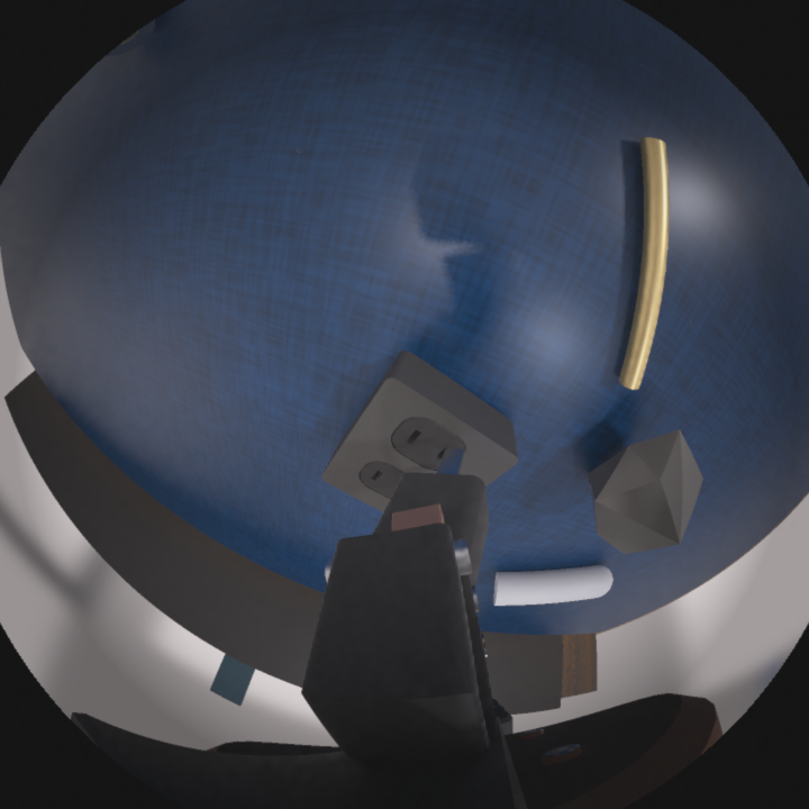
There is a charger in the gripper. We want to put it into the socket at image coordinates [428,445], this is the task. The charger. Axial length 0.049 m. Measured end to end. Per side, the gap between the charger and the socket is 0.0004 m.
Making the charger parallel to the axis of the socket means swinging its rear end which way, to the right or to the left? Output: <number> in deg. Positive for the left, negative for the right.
-9

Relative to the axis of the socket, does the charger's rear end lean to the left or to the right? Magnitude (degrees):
Left, 9°
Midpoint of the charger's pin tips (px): [458, 464]
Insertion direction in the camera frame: [0.20, -0.57, 0.80]
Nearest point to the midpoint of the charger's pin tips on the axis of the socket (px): [424, 465]

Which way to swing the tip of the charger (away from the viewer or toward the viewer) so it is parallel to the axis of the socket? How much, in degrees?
Toward, 1°
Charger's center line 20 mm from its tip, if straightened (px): [453, 515]

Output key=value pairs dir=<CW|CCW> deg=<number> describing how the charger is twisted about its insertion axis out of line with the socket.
dir=CW deg=43

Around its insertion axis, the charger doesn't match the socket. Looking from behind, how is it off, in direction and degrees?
Clockwise by 43°

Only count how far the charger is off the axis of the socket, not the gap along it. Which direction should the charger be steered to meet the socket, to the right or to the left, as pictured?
It should be steered to the left.

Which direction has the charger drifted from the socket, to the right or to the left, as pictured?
It has drifted to the right.
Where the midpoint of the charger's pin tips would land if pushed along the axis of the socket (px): [459, 445]

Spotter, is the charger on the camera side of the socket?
Yes

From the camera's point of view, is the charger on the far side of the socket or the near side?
The near side
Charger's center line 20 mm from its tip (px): [443, 513]
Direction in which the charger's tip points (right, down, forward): [0.34, -0.53, 0.78]
